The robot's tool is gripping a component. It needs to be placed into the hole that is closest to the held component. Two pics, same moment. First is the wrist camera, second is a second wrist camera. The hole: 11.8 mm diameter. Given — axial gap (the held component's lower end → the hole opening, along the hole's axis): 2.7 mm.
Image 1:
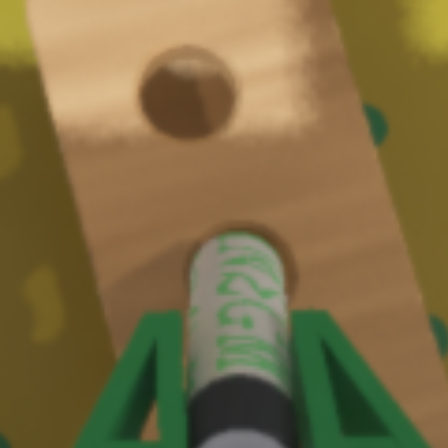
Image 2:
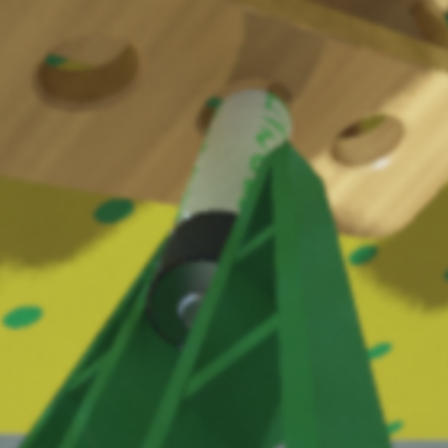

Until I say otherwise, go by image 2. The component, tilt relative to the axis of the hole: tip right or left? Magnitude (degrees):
Right, 13 degrees
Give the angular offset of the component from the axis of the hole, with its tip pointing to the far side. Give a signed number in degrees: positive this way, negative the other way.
30
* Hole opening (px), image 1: (240, 275)
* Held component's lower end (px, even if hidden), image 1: (236, 273)
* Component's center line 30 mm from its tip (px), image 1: (239, 400)
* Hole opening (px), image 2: (245, 113)
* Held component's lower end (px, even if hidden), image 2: (252, 124)
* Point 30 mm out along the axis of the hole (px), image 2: (301, 294)
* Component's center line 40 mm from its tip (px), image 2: (206, 283)
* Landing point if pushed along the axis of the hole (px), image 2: (247, 110)
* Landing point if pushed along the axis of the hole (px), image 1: (235, 277)
